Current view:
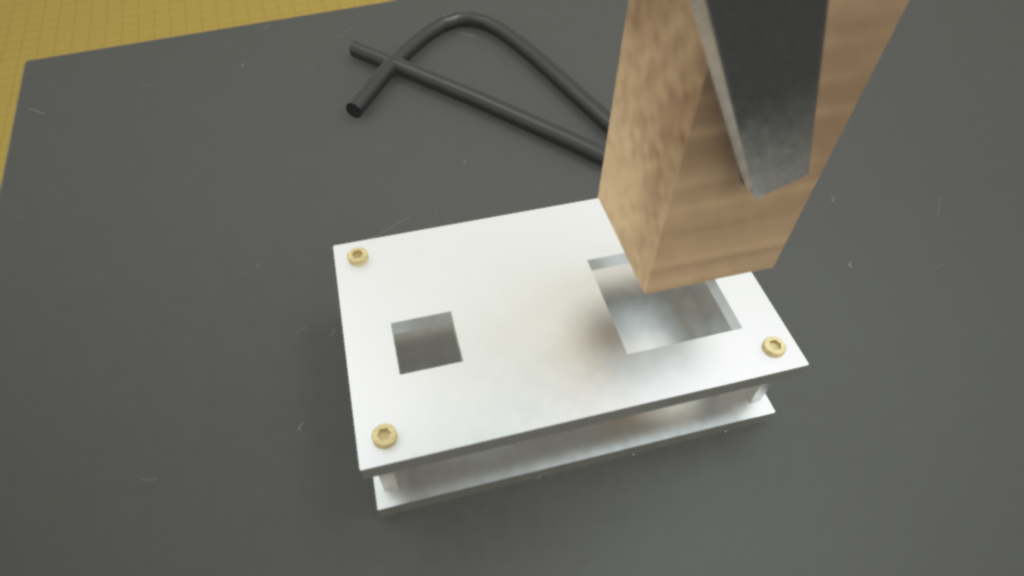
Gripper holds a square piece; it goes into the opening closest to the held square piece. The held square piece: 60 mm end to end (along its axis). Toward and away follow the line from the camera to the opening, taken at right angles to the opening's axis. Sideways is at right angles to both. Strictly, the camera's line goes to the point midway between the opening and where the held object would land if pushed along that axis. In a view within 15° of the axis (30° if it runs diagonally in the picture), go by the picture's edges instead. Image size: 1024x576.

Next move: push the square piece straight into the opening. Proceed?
Yes. It's lined up and straight, so slide it straight in.
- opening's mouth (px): (662, 292)
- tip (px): (681, 230)
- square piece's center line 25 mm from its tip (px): (712, 133)
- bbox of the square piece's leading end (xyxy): [597, 176, 773, 294]
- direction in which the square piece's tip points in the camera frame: [-0.01, 0.61, 0.79]
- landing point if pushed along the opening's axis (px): (662, 292)
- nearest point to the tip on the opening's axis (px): (681, 231)
